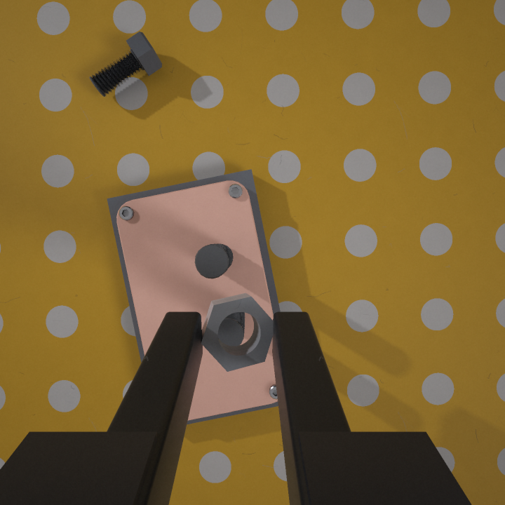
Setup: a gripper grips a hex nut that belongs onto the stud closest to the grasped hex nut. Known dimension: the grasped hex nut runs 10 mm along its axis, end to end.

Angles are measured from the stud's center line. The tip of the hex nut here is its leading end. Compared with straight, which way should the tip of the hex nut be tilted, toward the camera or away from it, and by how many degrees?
Toward the camera, 5°
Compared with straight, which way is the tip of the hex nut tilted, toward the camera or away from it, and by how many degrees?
Away from the camera, 5°
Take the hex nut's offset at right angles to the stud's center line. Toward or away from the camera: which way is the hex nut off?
Toward the camera
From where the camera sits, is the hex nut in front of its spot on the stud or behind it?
in front
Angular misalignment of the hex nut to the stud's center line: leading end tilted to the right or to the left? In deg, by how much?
9° left
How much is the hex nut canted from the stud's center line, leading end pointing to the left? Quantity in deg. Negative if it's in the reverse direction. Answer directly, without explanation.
+9
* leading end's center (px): [234, 326]
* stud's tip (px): [226, 335]
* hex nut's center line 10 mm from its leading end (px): [239, 333]
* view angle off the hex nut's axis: 14°
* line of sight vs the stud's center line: 16°
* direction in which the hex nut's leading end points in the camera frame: [-0.17, 0.04, 0.98]
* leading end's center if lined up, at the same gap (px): [225, 342]
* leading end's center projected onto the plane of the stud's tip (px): [235, 320]
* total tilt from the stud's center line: 10°
